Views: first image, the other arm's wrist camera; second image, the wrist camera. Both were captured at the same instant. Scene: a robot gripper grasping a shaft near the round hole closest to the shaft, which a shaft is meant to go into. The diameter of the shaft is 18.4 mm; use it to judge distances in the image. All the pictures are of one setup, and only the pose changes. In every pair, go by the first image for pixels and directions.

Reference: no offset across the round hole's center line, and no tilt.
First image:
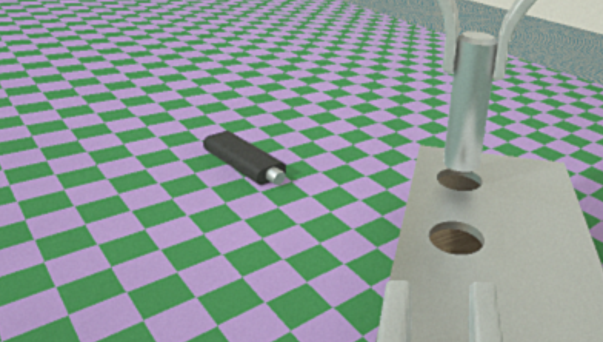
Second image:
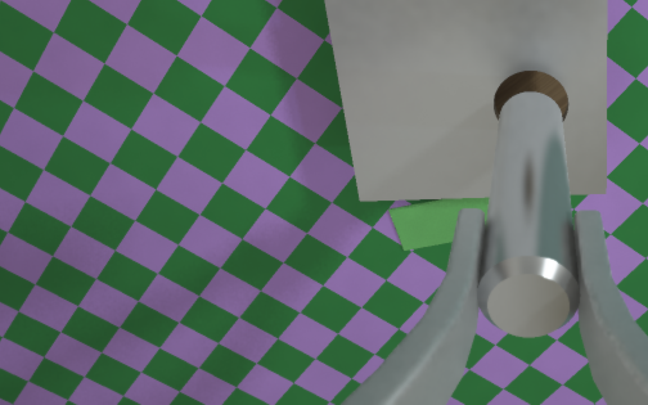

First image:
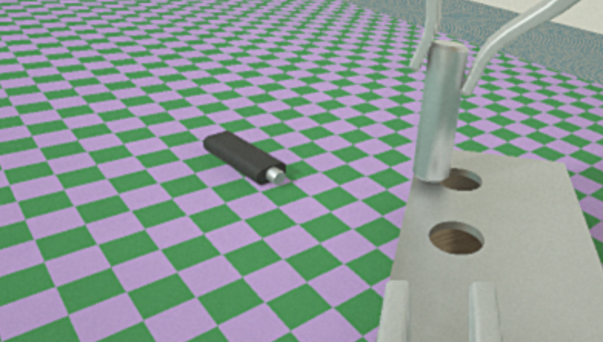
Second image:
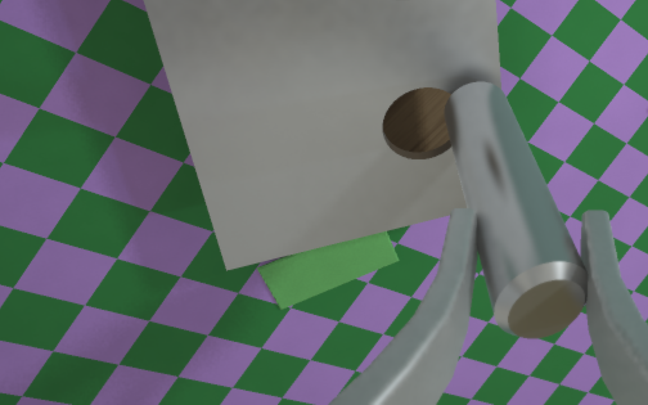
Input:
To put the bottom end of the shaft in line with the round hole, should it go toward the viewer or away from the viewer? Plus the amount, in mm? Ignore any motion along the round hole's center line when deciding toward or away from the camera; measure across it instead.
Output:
away, 4.0 mm

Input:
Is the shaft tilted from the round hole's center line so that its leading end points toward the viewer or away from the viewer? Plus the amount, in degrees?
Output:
toward, 5°

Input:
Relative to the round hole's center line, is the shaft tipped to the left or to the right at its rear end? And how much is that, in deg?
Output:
right, 2°

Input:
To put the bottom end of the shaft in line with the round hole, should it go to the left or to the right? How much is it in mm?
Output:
right, 14.6 mm

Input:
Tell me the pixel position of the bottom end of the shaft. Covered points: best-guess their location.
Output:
(430, 175)

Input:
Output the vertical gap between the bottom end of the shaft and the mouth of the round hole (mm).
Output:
2.0 mm

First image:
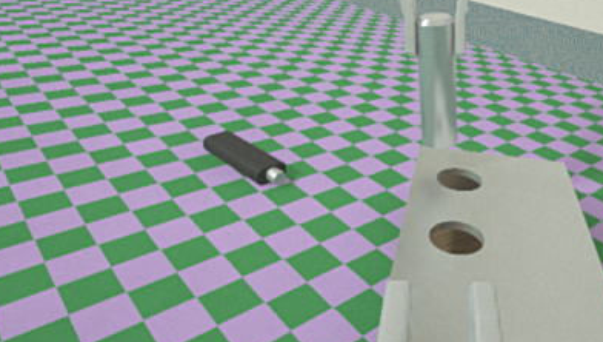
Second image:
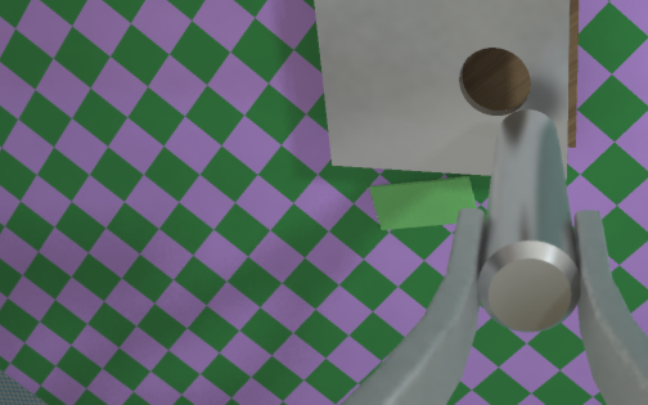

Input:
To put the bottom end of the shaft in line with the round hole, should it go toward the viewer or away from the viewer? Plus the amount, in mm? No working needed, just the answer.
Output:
toward, 11.4 mm

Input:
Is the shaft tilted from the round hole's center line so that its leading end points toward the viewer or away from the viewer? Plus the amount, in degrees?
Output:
away, 4°

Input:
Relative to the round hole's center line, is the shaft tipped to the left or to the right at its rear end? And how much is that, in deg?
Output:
left, 8°

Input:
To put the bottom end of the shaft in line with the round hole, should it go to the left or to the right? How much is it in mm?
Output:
right, 12.2 mm

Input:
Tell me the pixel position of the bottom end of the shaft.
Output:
(439, 143)

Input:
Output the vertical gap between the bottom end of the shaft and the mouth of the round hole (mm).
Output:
12.8 mm
